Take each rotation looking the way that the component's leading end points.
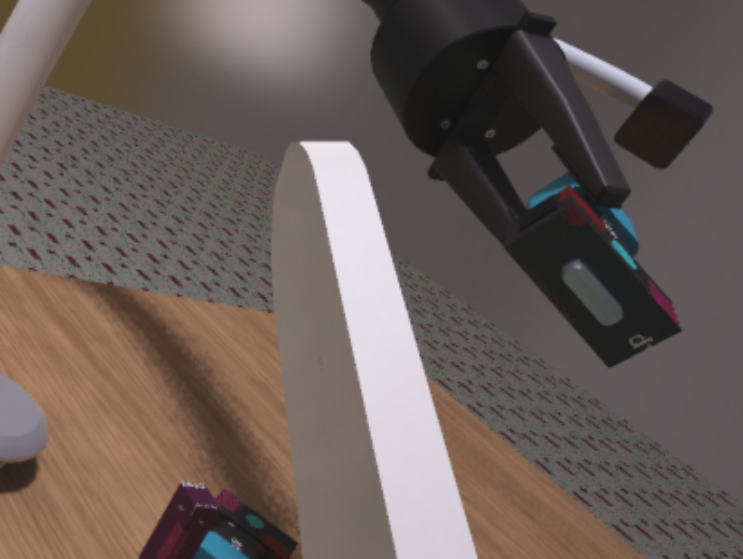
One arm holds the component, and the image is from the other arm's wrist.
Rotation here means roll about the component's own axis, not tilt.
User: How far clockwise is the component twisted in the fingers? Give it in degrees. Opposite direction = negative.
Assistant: -23

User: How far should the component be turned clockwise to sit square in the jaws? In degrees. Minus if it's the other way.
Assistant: 23
